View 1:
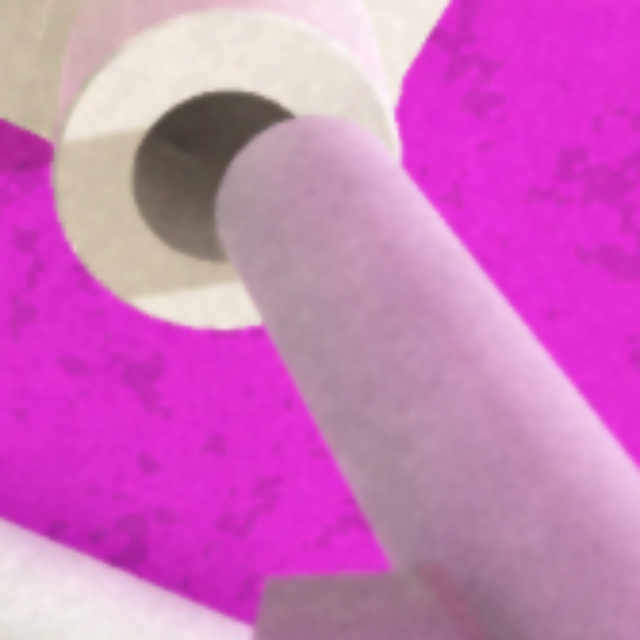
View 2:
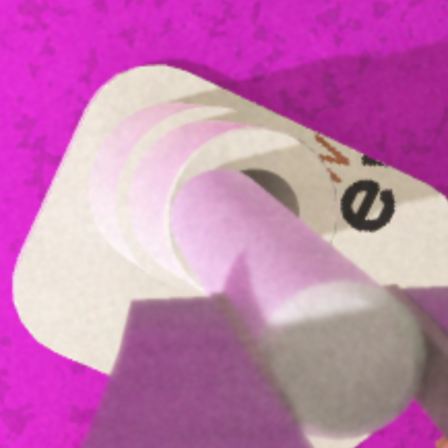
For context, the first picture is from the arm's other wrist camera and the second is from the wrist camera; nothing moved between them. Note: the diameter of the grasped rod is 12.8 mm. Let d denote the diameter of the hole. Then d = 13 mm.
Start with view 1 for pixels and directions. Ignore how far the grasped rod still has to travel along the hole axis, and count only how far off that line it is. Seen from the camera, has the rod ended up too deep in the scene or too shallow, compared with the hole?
Too deep

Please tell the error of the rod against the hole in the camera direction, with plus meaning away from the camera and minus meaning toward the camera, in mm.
+1.4 mm

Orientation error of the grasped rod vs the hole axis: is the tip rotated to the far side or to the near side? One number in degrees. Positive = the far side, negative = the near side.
0.8

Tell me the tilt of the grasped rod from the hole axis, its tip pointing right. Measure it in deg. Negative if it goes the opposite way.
-10.4

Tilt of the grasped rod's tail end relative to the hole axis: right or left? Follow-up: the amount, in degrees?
Right, 10.4°
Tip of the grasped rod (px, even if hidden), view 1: [303, 198]
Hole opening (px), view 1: [224, 178]
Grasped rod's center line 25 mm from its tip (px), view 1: [405, 356]
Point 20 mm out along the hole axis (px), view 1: [233, 308]
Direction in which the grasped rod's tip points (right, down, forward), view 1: [-0.07, -0.50, 0.86]
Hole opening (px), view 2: [252, 216]
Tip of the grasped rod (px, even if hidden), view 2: [218, 215]
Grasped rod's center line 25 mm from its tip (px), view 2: [250, 254]
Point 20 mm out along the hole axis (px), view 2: [312, 238]
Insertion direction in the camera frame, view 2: [-0.08, -0.17, 0.98]
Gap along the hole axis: 2.0 mm
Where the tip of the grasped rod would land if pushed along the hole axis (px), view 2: [213, 213]
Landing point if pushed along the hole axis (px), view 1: [302, 186]
